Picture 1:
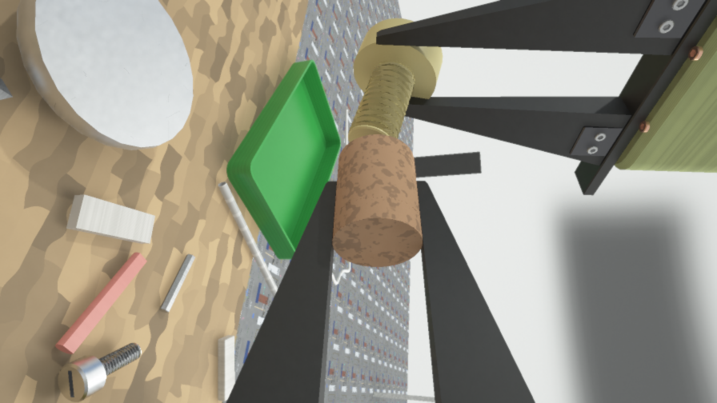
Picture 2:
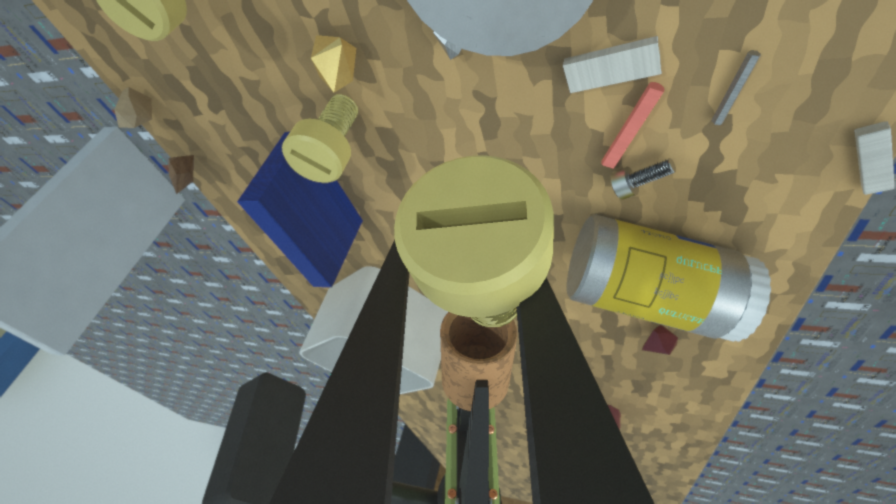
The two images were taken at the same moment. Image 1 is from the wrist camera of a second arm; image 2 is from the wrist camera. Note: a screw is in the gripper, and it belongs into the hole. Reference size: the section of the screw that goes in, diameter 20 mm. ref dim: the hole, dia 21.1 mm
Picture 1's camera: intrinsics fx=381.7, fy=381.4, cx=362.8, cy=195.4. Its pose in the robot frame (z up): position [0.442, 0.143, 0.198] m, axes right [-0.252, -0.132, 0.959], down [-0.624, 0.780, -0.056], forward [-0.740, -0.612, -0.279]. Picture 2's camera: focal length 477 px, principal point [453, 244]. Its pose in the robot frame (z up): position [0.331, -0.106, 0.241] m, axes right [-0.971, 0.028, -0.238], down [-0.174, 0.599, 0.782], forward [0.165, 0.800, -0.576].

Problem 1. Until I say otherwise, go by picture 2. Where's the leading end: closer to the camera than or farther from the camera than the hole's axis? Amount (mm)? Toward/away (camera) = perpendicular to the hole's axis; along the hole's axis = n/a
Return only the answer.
Farther, 2.6 mm
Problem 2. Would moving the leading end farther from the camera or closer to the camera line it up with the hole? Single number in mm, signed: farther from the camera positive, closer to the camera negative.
-2.6
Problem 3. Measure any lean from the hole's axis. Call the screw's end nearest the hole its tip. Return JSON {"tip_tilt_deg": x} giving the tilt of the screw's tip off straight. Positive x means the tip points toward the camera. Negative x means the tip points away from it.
{"tip_tilt_deg": -17}
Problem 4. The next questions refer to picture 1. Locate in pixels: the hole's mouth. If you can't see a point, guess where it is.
[376, 162]
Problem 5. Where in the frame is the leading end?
[370, 143]
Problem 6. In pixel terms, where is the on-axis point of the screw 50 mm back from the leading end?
[400, 60]
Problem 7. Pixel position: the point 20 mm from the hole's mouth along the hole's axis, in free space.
[375, 126]
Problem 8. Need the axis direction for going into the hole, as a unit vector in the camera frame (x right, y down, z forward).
[-0.01, 0.77, -0.64]
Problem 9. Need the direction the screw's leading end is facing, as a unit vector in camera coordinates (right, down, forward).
[-0.28, 0.83, -0.47]
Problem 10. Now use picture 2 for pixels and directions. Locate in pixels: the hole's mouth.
[478, 330]
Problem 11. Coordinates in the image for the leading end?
[493, 300]
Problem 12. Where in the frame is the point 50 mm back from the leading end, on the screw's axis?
[473, 226]
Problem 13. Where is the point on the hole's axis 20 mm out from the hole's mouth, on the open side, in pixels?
[481, 295]
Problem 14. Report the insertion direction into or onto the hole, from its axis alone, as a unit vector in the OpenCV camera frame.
[0.00, 0.69, 0.72]
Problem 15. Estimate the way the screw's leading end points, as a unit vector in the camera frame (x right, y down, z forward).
[0.17, 0.46, 0.87]
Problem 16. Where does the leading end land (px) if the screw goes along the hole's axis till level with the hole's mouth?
[490, 325]
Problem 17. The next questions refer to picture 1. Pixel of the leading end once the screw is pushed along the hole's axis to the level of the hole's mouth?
[370, 170]
